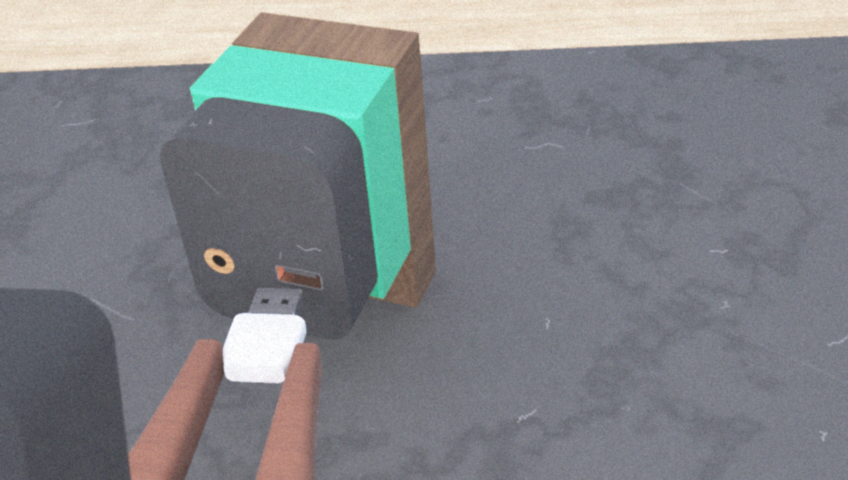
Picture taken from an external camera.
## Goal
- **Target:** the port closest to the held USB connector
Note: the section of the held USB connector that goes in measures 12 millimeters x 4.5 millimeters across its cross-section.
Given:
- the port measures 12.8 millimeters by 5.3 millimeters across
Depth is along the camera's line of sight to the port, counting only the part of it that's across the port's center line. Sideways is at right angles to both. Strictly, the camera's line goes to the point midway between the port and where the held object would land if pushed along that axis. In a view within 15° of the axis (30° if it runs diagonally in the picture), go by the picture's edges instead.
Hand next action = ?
Tilt the held USB connector's back end 9.7° left and 11.2° to the far side, pivoting on its tip. Shift the held USB connector 1.7 mm right and 2.1 mm to the near side. Then guide it straight in.

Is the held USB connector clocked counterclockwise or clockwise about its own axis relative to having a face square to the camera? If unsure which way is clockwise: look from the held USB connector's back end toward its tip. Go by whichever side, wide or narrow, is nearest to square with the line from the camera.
Counterclockwise
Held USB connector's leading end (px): (280, 294)
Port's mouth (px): (299, 277)
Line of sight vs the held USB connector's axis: 41.9°
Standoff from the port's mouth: 6.5 mm
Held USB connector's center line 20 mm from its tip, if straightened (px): (246, 347)
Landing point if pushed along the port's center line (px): (291, 278)
